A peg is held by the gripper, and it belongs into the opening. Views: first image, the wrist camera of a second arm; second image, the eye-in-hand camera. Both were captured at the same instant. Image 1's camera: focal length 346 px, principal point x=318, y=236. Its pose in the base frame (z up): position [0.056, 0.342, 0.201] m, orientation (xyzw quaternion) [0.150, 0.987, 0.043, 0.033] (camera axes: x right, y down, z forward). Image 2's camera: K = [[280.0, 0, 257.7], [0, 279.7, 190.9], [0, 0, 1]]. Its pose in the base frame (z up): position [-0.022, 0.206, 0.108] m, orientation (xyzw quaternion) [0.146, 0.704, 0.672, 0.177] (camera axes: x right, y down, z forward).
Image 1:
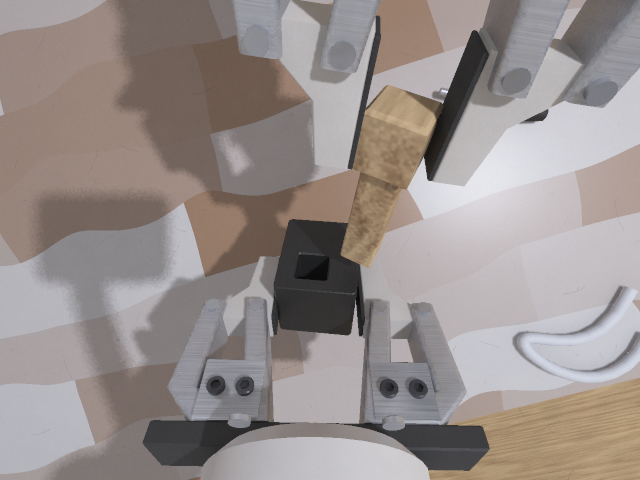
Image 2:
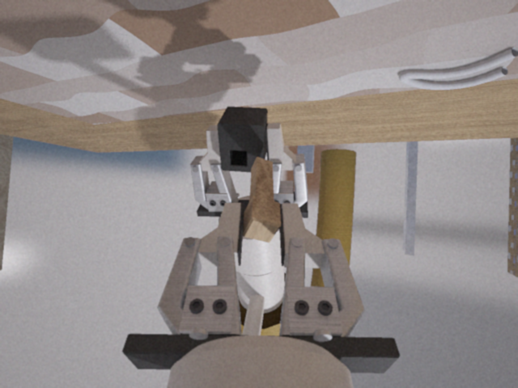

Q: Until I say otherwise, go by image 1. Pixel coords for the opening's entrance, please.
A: x=312, y=266
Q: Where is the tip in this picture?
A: x=360, y=251
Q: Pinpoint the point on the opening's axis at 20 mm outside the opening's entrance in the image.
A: x=311, y=224
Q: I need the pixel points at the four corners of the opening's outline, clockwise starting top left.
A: x=298, y=253, x=329, y=255, x=326, y=280, x=294, y=277
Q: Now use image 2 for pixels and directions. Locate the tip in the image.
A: x=261, y=165
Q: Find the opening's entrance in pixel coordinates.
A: x=238, y=158
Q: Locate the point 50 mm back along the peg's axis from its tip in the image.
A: x=261, y=228
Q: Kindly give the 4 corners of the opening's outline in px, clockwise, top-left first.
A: x=229, y=150, x=246, y=151, x=247, y=166, x=230, y=165
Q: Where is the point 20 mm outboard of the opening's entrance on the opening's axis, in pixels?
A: x=232, y=176
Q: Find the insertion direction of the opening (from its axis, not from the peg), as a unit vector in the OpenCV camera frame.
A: [0.12, -0.61, 0.79]
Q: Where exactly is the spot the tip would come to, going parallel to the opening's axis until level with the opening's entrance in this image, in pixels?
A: x=263, y=158
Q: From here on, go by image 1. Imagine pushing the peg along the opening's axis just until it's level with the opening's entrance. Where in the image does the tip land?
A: x=358, y=267
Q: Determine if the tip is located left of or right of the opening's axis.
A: right
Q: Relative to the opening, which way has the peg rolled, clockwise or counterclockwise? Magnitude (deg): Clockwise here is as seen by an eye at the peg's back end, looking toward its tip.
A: clockwise, 21.1 degrees
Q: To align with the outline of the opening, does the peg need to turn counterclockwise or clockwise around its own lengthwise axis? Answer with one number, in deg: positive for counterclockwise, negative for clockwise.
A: 21.1
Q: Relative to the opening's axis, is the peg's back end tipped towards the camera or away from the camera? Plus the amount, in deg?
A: towards, 4.4 degrees
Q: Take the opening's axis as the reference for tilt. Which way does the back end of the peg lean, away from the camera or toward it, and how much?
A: Toward the camera, 4.4 degrees.
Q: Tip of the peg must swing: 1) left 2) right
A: 2
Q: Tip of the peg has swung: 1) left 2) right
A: 1
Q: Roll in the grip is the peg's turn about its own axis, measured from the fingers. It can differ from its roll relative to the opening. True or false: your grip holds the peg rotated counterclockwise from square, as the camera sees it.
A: False
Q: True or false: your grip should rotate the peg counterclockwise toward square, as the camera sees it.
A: True
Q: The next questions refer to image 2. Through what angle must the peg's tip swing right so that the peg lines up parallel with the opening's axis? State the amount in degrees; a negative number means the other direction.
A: 6.7
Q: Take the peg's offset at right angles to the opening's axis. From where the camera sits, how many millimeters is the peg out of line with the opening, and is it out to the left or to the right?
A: 15.2 mm, to the right
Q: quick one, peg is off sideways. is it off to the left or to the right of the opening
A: to the right
